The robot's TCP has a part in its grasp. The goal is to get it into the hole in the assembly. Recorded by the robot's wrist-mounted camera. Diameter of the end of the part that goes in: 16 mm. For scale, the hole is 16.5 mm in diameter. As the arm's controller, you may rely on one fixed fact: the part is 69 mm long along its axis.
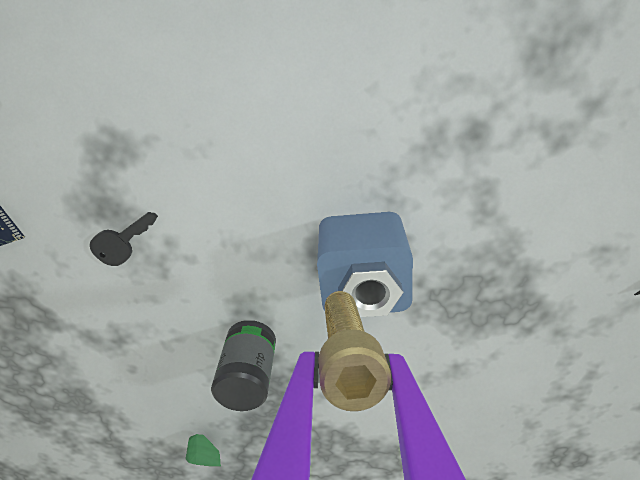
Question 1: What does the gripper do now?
Swing the part's rear end 5 degrees left and 17 degrees away from the camera, pivoting on its leading end. Shift the part 16.2 mm right and 6.2 mm away from the camera. Then push it straight in.
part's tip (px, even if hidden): (340, 305)
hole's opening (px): (370, 295)
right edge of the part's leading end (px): (354, 303)
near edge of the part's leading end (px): (338, 291)
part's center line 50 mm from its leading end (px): (350, 354)
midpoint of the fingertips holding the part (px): (351, 355)
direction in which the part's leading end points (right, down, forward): [-0.03, -0.23, 0.97]
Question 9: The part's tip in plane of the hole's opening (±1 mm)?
no
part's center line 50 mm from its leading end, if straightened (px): (342, 385)
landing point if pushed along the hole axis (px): (339, 288)
